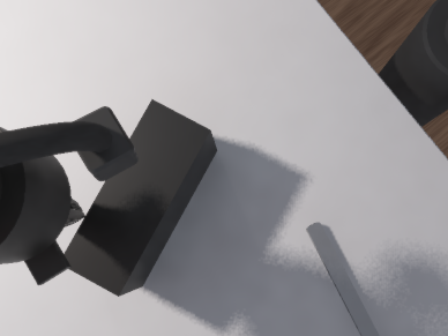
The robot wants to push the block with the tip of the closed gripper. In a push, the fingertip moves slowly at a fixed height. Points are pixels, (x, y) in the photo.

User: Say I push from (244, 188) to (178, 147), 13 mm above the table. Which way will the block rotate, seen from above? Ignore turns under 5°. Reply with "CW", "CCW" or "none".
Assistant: CCW
